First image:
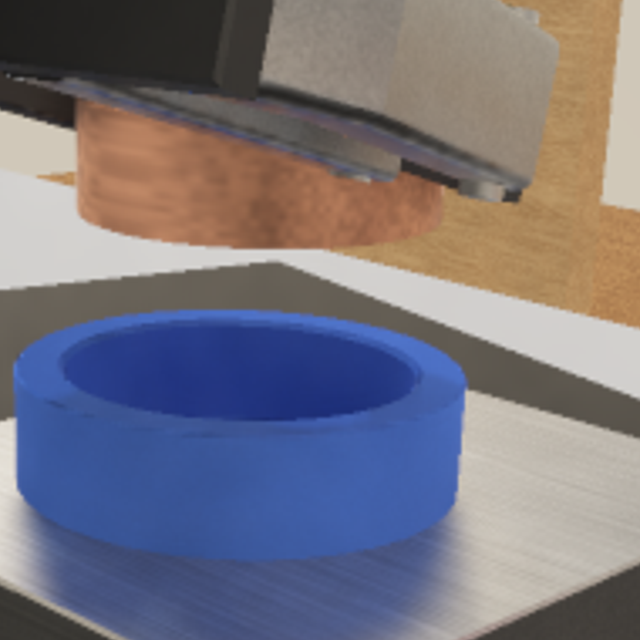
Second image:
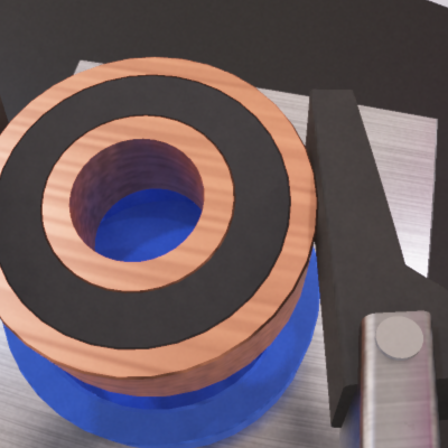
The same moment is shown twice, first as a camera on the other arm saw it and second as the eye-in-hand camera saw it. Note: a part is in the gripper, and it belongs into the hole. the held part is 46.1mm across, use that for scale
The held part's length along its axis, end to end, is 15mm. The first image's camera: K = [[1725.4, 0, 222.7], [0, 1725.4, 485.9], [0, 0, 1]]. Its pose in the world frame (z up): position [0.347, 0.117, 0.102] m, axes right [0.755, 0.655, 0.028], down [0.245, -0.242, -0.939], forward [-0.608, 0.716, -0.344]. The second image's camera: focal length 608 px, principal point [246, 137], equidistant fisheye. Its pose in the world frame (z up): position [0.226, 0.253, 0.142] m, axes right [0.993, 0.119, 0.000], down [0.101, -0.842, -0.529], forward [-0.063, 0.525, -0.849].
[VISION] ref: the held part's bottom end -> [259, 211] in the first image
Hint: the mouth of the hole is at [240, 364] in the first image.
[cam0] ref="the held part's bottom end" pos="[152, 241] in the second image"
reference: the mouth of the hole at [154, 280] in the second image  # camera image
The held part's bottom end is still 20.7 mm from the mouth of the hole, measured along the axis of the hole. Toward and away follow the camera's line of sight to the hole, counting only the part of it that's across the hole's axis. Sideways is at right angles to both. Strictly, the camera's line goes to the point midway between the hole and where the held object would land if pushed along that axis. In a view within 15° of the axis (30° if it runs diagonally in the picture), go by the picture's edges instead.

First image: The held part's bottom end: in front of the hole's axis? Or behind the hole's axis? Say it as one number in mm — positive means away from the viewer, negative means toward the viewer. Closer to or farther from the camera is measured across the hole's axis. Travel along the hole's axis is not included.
-1.9

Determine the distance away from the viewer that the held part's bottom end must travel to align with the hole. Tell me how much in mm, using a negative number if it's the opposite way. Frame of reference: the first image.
1.9
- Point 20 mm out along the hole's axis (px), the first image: [245, 214]
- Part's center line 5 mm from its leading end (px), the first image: [260, 172]
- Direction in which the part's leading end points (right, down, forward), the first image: [-0.02, 0.94, 0.34]
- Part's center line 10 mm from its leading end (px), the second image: [141, 212]
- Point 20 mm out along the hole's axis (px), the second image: [136, 238]
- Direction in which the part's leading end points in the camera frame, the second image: [0.01, 0.53, 0.85]
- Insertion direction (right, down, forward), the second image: [0.00, 0.53, 0.85]
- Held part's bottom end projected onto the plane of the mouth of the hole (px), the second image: [168, 284]
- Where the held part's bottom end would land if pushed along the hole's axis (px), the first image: [253, 369]
